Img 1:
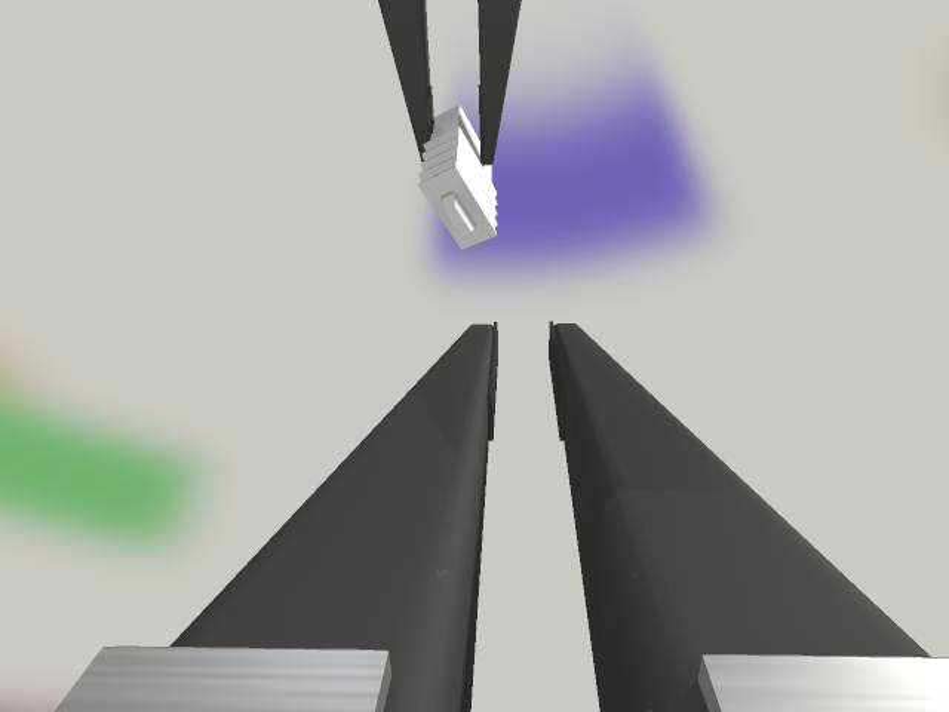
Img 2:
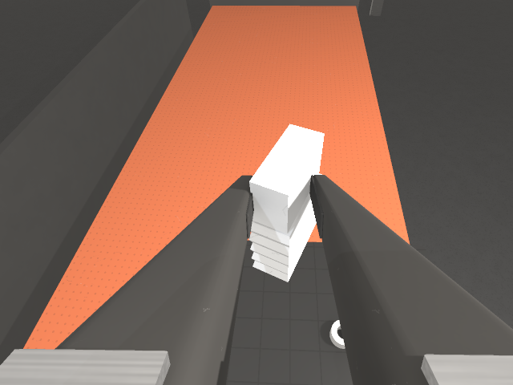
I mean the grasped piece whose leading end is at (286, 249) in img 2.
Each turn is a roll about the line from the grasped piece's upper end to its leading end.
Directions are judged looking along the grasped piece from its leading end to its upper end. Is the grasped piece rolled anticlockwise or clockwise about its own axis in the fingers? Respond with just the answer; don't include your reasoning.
anticlockwise
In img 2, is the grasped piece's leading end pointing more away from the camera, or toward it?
away
